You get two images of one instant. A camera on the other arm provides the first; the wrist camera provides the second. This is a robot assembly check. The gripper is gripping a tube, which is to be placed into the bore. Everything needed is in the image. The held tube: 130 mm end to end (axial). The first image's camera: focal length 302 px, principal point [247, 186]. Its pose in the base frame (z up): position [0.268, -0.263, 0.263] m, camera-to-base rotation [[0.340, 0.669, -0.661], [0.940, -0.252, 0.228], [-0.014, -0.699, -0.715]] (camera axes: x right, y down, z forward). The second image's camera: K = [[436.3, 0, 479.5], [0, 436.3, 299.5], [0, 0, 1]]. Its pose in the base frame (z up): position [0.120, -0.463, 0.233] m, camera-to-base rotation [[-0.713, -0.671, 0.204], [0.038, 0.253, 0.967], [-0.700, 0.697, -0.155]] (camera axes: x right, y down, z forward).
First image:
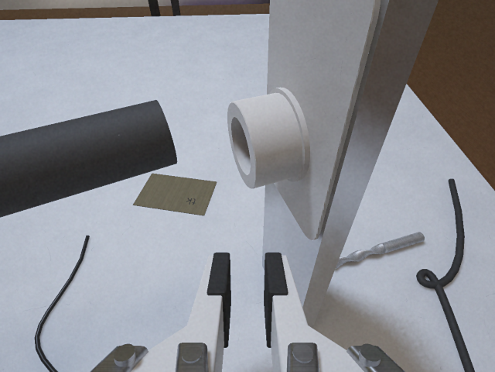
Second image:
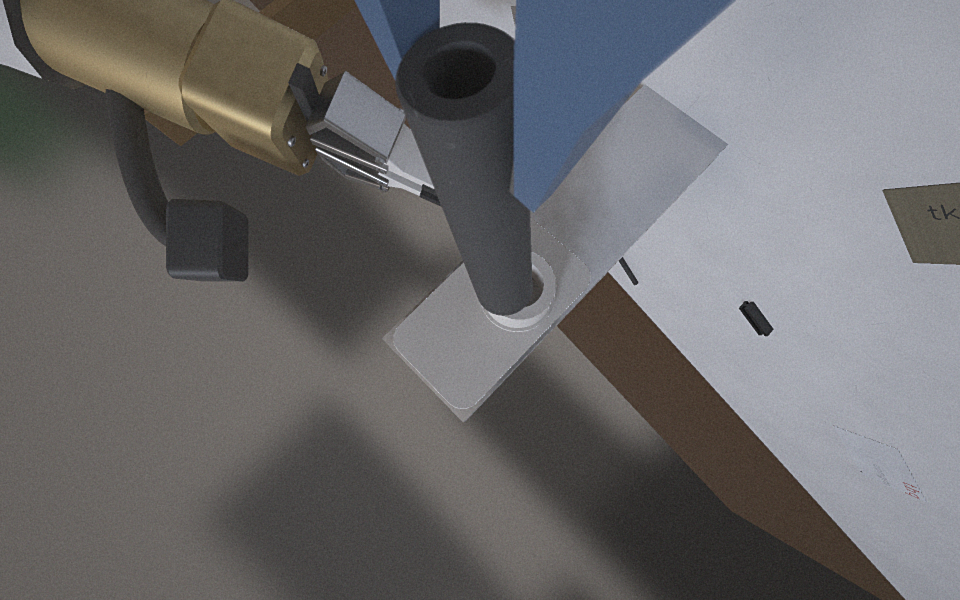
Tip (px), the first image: [166, 132]
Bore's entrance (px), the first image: [240, 146]
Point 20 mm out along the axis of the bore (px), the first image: [199, 156]
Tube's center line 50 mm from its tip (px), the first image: [33, 168]
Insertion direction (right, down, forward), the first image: [0.94, -0.25, 0.23]
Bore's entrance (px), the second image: [518, 283]
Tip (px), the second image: [504, 288]
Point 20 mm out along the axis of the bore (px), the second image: [520, 272]
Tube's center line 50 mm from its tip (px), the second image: [494, 243]
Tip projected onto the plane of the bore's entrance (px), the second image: [503, 304]
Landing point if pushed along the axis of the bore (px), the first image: [237, 117]
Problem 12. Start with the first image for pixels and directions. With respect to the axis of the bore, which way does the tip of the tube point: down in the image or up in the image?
Up
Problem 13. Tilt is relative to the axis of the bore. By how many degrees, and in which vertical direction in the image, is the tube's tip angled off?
3° up
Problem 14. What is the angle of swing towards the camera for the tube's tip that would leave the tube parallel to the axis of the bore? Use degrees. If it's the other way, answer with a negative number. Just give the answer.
5
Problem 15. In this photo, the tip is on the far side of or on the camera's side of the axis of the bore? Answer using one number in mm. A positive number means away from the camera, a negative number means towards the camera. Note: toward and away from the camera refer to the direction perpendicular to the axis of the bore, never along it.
-7.2
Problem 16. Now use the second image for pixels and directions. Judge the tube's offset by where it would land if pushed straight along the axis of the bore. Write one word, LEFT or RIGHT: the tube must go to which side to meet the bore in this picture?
RIGHT
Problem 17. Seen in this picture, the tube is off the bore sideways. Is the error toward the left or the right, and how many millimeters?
Toward the left, 7.3 mm
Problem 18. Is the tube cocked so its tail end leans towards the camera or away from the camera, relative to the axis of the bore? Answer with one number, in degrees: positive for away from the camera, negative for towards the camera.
3
